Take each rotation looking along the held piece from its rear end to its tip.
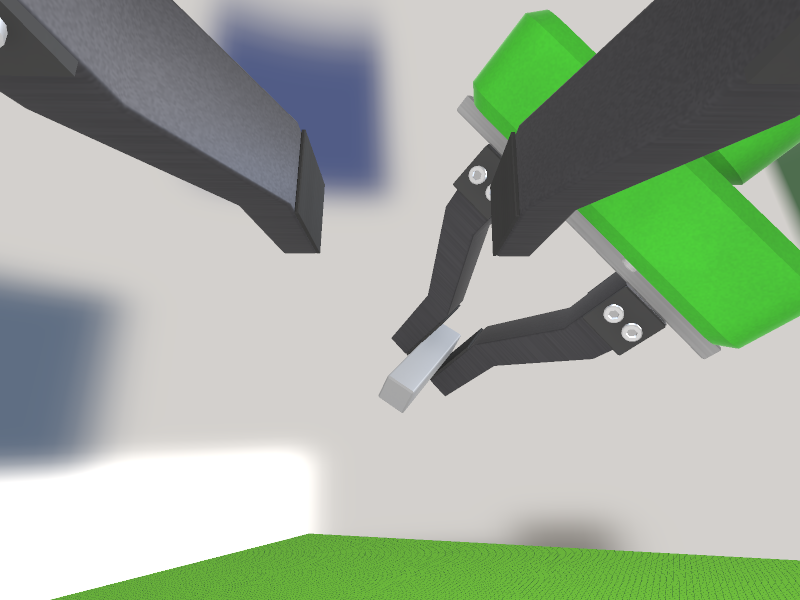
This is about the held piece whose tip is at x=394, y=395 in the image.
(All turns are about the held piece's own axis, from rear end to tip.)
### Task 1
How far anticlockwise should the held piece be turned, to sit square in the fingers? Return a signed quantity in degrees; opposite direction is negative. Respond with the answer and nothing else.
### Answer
18
